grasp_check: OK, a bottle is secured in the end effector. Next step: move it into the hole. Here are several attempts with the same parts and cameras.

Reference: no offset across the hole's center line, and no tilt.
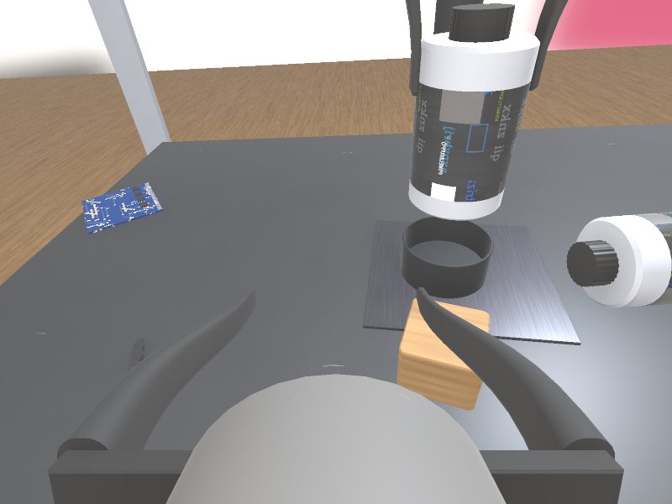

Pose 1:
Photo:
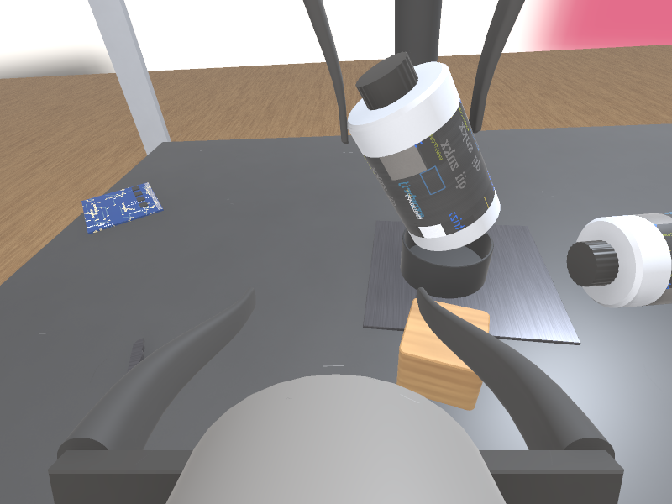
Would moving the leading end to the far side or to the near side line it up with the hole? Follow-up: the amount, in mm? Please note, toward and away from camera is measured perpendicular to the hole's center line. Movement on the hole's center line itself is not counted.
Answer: 9.4 mm to the far side
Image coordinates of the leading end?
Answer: (454, 220)
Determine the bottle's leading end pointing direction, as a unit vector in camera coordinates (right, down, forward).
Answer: [0.52, 0.67, 0.53]
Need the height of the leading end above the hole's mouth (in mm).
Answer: 20.1

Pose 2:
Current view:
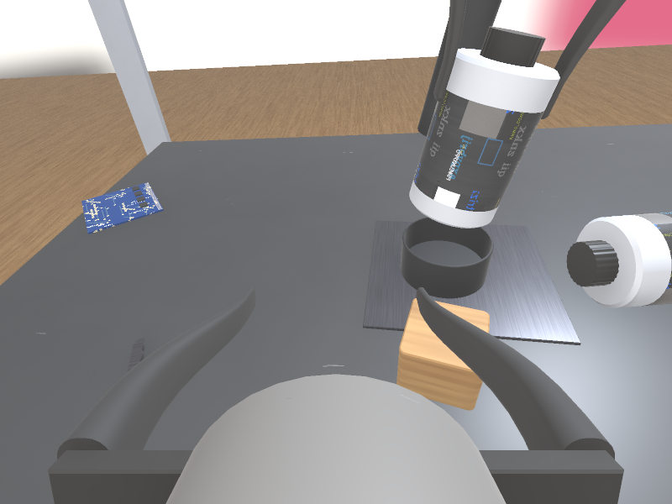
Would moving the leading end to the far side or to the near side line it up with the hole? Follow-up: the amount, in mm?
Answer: 7.2 mm to the near side
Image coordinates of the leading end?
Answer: (449, 206)
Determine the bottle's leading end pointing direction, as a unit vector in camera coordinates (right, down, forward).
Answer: [-0.15, 0.79, 0.60]
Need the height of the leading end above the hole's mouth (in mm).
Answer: 19.6

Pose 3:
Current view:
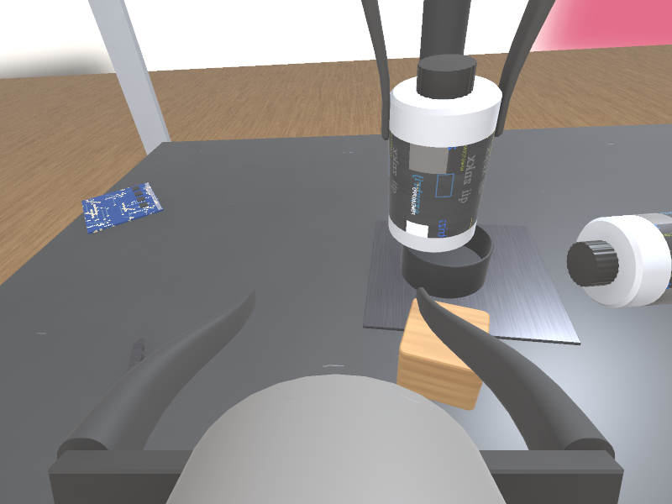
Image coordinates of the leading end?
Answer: (430, 226)
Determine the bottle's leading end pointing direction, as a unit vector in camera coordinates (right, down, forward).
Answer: [0.09, 0.74, 0.67]
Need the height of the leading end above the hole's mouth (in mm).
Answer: 9.8

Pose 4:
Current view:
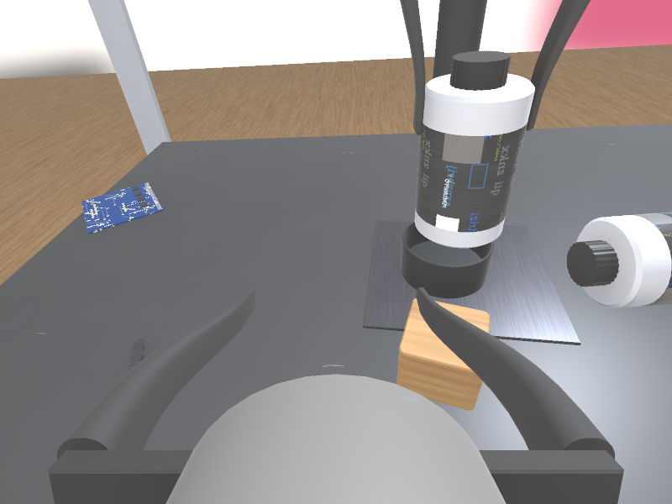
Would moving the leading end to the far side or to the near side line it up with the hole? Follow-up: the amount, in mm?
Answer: 2.7 mm to the near side
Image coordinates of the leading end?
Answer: (456, 225)
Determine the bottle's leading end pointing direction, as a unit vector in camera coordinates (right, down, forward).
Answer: [0.08, 0.79, 0.61]
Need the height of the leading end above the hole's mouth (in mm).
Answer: 9.6

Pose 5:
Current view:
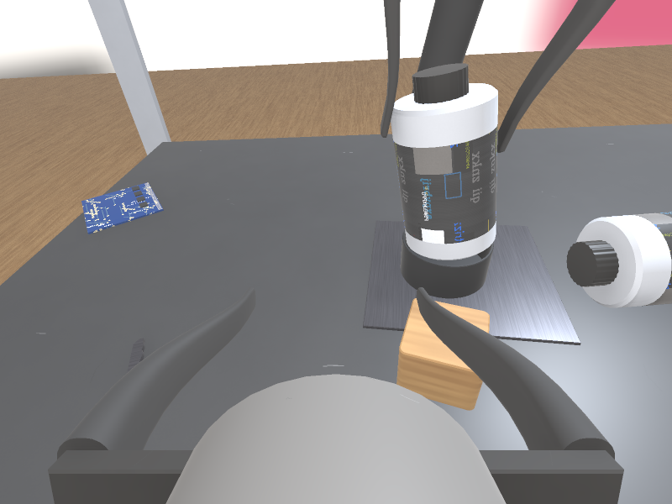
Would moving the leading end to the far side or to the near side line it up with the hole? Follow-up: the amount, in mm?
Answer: 7.2 mm to the far side
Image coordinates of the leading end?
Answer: (449, 237)
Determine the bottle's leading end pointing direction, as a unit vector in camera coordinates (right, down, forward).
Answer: [0.21, 0.83, 0.52]
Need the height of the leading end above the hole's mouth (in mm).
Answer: 6.1

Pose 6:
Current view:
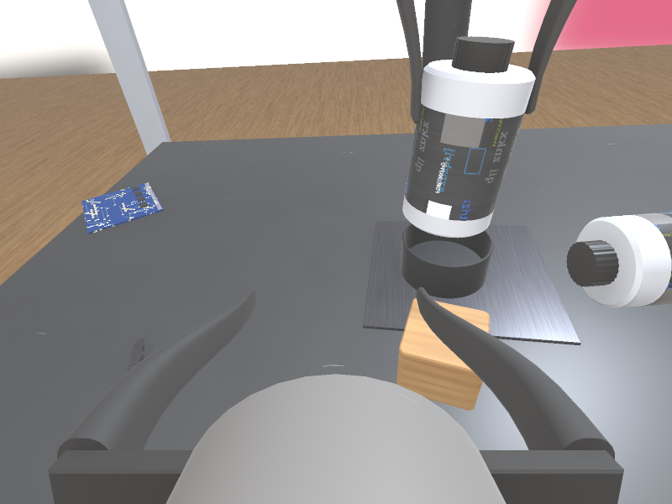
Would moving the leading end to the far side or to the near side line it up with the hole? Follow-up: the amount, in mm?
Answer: 0.4 mm to the near side
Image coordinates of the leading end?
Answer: (444, 216)
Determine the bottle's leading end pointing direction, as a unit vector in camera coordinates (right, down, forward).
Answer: [-0.03, 0.81, 0.59]
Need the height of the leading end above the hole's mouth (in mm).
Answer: 16.3

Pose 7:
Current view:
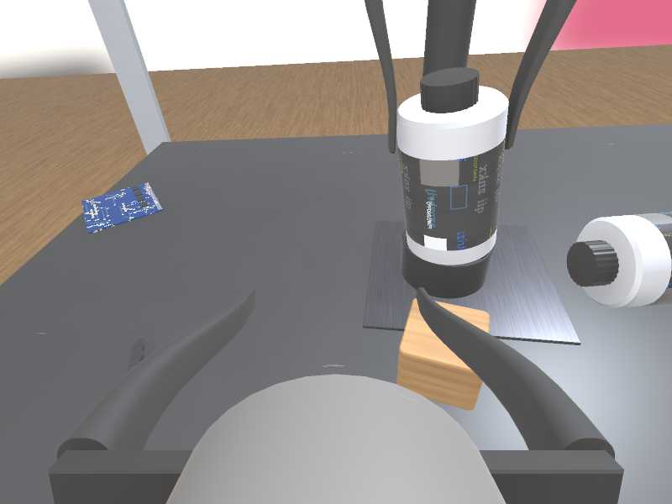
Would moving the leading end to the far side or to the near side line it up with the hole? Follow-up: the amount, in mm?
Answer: 6.8 mm to the far side
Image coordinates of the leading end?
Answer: (449, 238)
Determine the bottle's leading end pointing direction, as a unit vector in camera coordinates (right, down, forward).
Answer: [0.19, 0.76, 0.62]
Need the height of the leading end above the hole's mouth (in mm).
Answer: 4.9
